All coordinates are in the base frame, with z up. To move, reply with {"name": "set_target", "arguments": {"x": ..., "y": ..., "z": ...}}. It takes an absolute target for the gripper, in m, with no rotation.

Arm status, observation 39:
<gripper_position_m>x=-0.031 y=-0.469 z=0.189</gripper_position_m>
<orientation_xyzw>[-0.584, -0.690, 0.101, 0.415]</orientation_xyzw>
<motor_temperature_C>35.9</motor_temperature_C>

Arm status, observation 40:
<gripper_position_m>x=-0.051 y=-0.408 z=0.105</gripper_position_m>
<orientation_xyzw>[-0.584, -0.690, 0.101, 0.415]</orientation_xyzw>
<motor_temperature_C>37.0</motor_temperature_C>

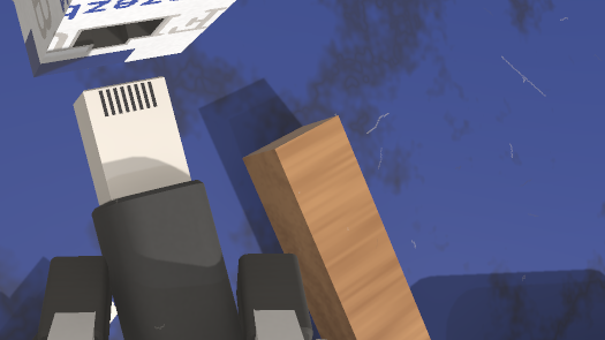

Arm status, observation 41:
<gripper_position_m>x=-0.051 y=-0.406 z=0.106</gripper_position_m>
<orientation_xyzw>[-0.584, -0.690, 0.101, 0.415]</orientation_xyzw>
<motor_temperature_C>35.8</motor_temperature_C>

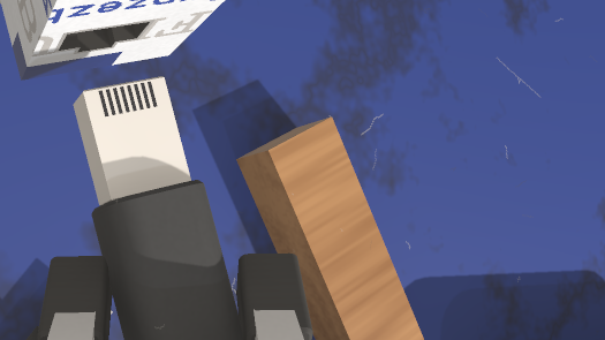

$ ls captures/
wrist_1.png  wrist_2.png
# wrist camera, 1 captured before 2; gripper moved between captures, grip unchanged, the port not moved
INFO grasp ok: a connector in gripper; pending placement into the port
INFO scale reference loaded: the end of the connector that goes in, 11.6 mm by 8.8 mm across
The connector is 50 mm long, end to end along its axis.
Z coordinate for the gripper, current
0.106 m

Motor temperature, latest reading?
35.8 C

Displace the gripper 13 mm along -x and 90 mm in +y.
{"name": "set_target", "arguments": {"x": -0.064, "y": -0.316, "z": 0.106}}

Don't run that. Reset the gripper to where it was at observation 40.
{"name": "set_target", "arguments": {"x": -0.051, "y": -0.408, "z": 0.105}}
